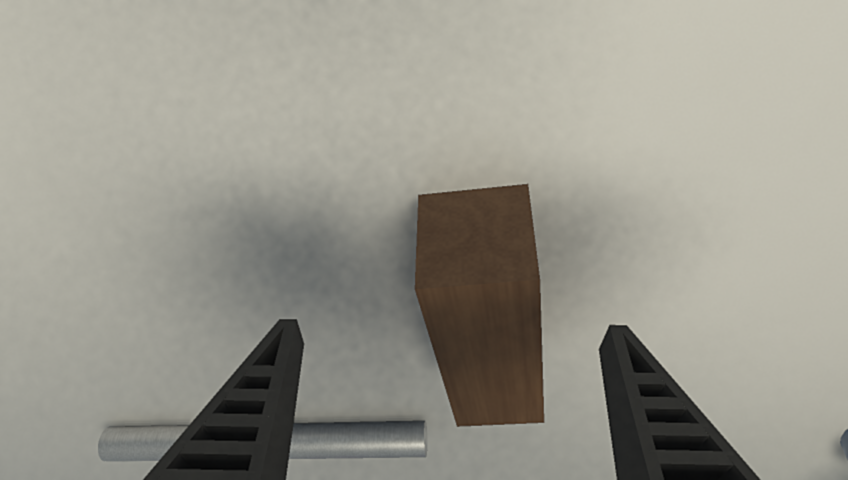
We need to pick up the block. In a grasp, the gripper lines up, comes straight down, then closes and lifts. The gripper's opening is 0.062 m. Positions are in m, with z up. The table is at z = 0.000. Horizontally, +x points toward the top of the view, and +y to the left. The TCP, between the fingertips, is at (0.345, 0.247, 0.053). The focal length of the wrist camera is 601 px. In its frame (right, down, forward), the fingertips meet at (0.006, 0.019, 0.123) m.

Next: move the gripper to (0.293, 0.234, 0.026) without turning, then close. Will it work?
Yes

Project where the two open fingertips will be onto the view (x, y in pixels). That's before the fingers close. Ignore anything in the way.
(384, 345) and (591, 349)

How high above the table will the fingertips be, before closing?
0.026 m

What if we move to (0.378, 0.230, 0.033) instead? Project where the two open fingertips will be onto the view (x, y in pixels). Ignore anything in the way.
(377, 143) and (715, 148)

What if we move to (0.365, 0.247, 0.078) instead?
(254, 404) and (663, 412)
